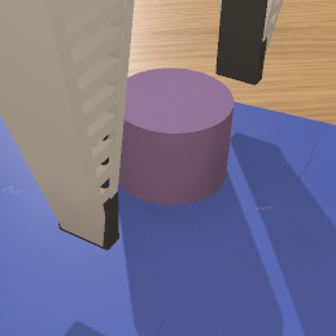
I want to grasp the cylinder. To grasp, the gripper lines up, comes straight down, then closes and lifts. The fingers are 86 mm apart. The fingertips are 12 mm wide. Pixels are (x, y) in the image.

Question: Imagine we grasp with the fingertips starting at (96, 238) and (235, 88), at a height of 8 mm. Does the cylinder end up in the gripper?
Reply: Yes
